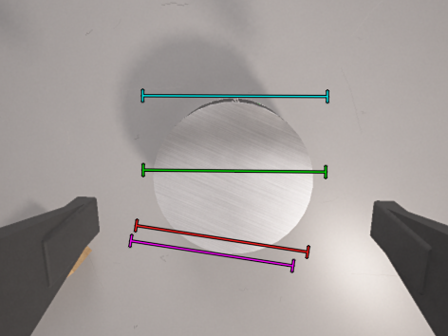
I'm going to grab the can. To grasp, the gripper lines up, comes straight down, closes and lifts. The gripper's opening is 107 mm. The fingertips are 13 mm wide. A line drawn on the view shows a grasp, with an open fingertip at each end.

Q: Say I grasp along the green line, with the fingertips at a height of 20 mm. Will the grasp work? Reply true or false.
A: true
